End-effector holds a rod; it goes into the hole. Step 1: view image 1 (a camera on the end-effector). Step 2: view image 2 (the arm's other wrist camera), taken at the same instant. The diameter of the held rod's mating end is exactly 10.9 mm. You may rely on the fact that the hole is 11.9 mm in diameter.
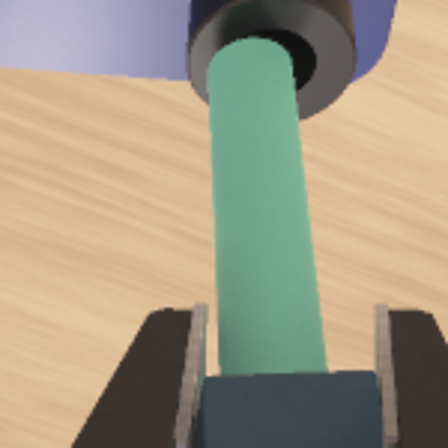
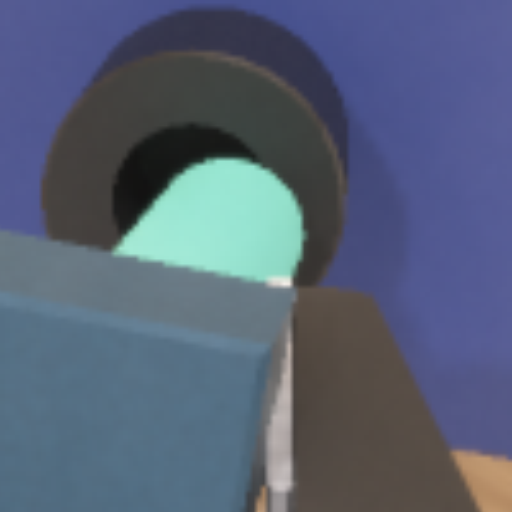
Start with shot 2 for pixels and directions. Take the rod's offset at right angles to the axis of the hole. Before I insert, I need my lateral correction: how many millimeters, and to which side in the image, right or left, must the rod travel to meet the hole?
3 mm, left
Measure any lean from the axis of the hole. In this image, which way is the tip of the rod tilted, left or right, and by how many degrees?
Right, 5 degrees
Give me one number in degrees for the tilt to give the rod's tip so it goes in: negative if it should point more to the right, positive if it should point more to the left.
+5°
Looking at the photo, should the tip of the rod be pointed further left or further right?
It should be pointed further left.
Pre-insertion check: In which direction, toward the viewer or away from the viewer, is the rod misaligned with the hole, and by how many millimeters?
Away from the viewer, 1 mm
